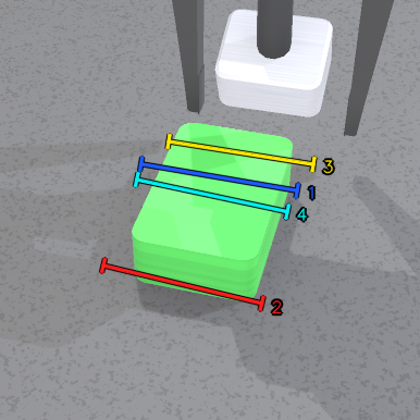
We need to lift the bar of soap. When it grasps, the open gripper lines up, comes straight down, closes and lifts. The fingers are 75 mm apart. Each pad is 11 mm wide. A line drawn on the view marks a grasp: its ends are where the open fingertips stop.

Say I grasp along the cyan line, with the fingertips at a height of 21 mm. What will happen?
It's held firmly, and lifts cleanly.
